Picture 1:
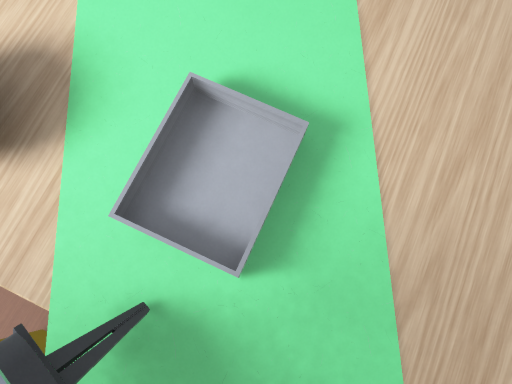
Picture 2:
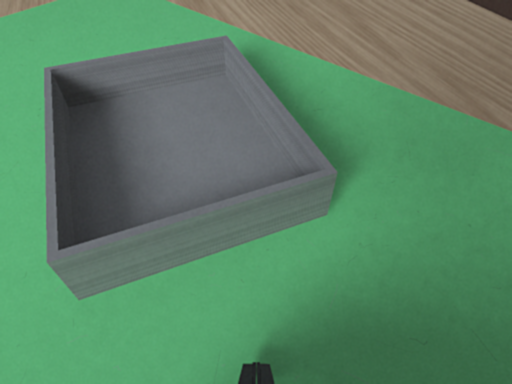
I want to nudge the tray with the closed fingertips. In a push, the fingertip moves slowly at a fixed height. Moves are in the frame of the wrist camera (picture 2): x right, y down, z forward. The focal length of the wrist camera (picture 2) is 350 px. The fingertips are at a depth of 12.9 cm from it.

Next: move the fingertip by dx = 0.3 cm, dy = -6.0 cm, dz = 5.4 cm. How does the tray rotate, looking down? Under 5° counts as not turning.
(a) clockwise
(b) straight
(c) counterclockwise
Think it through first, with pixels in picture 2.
The push goes from (256, 371) to (261, 203).
In picture 2, it goes mostly up.
The center of mass is at (173, 142). Projected to the push's height, it's at (174, 149).
The push's line passes right of the center of mass.
Pushing up, right of the center of mass, turns it counterclockwise.
Answer: c
